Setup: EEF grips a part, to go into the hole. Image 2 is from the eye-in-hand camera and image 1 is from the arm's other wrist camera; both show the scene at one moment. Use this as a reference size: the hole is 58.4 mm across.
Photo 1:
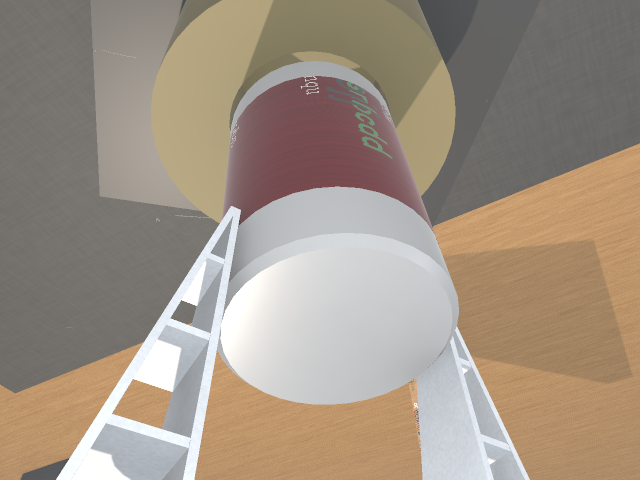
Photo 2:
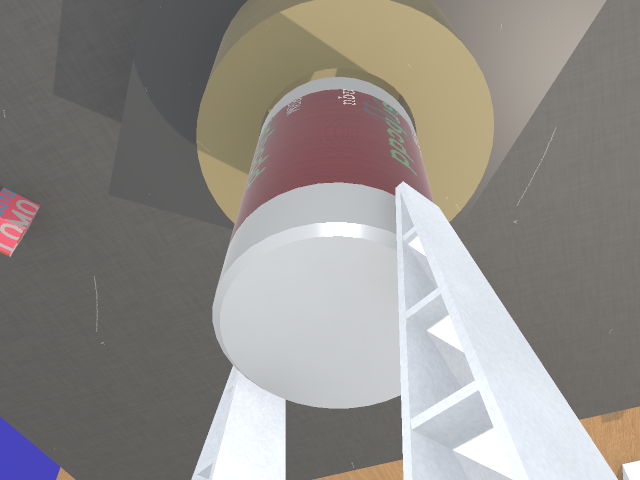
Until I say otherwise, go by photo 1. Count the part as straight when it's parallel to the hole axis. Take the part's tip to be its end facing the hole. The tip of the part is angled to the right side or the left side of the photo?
It is angled to the left side.
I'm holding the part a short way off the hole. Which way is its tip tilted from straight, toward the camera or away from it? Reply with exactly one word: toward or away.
away
